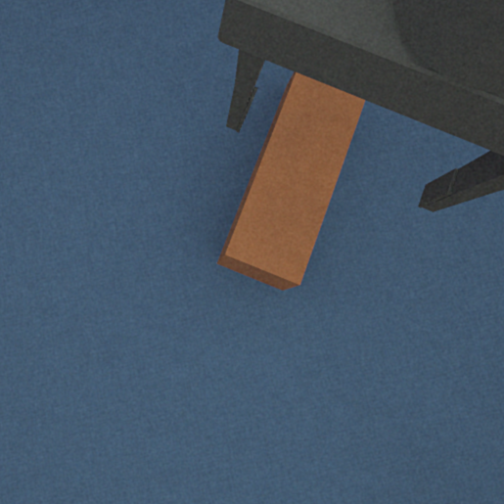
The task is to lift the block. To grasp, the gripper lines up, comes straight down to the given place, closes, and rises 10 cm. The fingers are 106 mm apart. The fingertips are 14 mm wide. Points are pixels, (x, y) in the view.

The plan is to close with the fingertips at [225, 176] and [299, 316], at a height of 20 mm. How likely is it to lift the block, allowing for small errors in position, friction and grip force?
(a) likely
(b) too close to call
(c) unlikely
b
